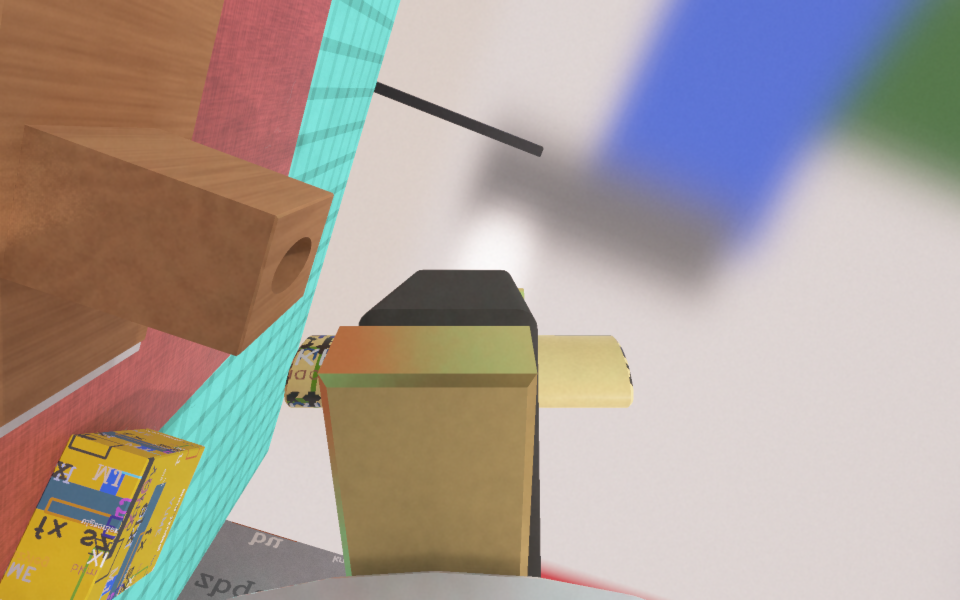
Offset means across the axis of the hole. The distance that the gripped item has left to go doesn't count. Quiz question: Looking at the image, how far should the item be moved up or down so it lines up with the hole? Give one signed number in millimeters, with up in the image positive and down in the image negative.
+18.7 mm
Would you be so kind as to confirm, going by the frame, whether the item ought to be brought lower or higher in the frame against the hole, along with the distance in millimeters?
Higher, 18.7 mm
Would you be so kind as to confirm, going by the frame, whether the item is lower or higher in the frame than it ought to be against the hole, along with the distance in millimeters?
Lower, 18.7 mm
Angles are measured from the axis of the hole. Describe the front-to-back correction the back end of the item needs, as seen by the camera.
Leaning away from the camera
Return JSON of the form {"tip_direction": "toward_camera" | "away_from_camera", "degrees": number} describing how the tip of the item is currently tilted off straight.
{"tip_direction": "away_from_camera", "degrees": 8.6}
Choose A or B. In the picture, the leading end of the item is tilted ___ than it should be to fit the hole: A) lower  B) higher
A
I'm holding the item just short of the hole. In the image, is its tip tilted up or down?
Down
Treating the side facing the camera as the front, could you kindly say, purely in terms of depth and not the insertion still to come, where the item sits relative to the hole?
Behind it
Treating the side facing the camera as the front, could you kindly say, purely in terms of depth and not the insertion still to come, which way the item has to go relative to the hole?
Toward the front
